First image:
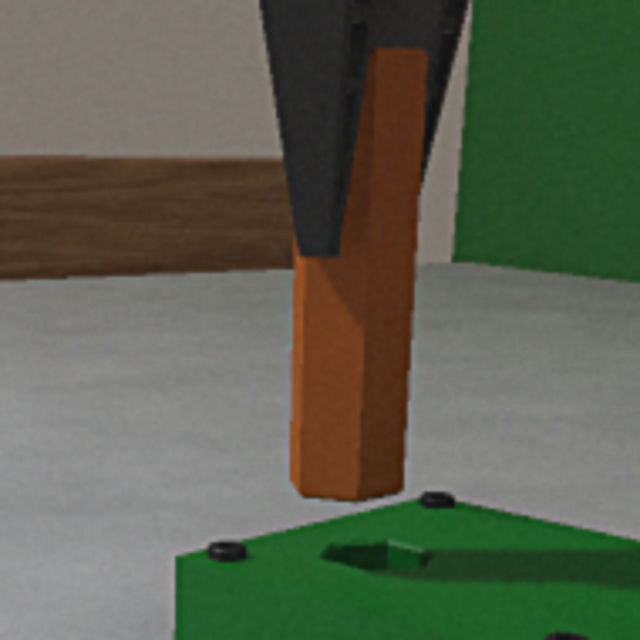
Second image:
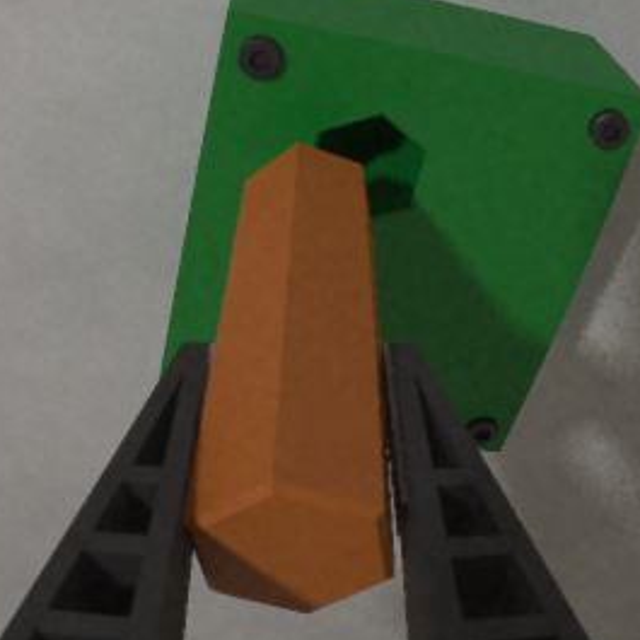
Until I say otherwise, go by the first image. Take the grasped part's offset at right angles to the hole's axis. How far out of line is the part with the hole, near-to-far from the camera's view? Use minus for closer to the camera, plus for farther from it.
-6.5 mm
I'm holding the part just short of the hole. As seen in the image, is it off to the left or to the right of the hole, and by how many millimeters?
To the left, 5.4 mm
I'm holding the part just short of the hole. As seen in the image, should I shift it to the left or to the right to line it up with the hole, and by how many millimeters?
To the right, 5.4 mm
